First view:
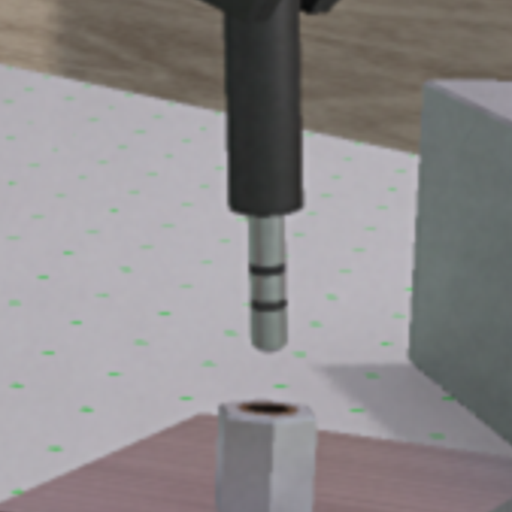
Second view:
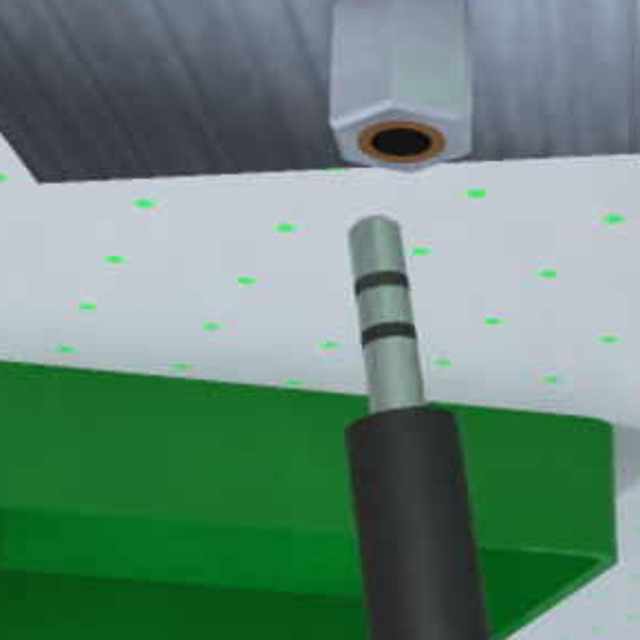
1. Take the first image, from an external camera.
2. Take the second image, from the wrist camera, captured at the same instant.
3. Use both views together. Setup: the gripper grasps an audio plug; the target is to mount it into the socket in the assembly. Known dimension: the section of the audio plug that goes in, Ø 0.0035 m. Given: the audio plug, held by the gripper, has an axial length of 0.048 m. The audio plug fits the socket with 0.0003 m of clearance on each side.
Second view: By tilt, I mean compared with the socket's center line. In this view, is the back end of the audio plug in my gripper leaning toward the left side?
No
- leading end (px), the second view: (373, 223)
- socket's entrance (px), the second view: (401, 142)

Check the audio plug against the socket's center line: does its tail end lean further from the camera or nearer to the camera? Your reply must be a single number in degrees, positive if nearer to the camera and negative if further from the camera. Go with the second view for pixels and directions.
1
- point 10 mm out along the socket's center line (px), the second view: (398, 282)

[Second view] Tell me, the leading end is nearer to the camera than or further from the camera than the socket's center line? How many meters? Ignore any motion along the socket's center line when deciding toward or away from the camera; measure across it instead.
0.0012 m further

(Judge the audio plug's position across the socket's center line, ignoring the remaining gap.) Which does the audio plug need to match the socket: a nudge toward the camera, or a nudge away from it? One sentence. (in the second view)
It needs a nudge toward the camera.
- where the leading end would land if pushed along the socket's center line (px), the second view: (375, 150)

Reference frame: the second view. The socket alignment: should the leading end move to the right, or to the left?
right
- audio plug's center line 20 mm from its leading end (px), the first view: (264, 144)
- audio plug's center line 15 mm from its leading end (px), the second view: (403, 441)
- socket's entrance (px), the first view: (267, 408)
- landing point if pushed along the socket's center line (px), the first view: (266, 404)
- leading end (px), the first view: (269, 348)
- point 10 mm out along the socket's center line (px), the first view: (273, 304)

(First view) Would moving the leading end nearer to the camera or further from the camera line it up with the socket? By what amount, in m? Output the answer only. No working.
0.0021 m nearer

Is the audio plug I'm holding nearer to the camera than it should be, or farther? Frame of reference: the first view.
It's farther than it should be.

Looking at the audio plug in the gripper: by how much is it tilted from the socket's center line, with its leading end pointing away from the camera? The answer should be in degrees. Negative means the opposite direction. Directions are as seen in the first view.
8

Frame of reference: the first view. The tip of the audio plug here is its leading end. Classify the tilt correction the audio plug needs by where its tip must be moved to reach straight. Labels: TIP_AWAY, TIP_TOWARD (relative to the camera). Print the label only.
TIP_TOWARD
